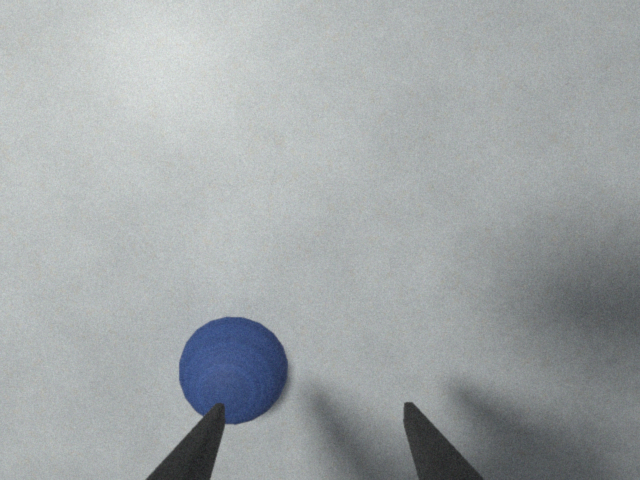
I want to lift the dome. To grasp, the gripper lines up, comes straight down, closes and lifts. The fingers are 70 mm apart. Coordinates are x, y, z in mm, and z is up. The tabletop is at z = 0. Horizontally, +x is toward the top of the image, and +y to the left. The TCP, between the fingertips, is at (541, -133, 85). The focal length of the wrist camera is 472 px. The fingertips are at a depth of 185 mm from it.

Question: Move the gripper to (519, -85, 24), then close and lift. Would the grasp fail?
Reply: Yes.
